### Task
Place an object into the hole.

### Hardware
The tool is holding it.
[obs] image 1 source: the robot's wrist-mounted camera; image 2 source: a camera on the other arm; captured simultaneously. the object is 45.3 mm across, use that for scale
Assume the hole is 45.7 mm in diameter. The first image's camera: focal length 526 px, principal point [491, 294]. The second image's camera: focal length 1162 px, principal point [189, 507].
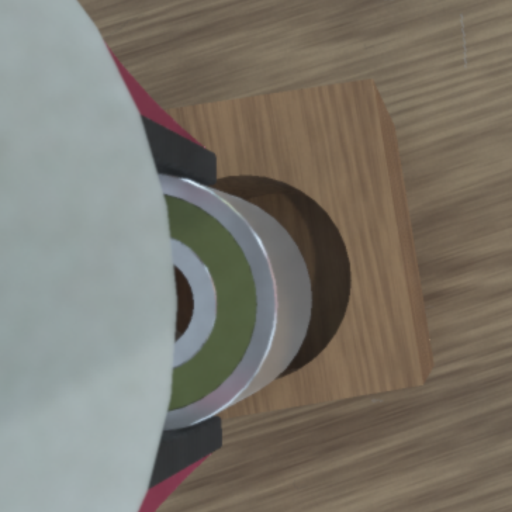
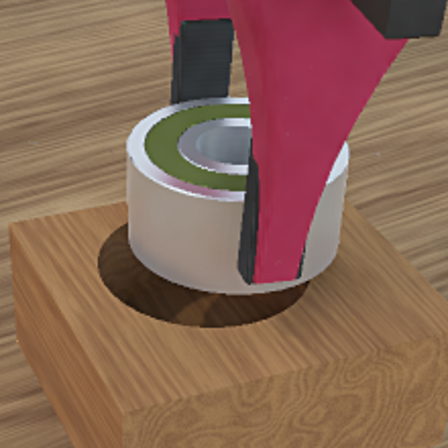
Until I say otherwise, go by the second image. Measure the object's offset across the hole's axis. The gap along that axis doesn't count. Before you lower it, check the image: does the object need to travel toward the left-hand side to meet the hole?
Yes

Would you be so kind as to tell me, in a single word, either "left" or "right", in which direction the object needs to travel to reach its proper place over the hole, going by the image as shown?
left

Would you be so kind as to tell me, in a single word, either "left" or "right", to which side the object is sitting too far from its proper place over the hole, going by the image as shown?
right

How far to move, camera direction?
6.3 mm toward the camera.

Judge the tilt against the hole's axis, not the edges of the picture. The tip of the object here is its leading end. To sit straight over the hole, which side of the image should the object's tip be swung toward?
Left

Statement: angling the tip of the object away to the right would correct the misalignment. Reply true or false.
false

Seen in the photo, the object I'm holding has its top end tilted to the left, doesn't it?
Yes
